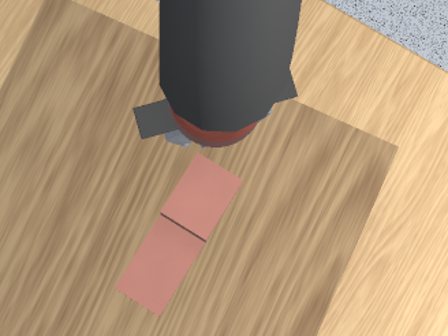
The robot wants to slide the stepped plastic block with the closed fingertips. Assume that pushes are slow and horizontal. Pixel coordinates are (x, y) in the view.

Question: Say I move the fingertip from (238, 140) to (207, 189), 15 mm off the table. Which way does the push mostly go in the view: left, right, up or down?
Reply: down

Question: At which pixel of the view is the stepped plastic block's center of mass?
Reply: (185, 224)

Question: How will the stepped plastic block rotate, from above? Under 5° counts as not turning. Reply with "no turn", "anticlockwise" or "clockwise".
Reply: no turn
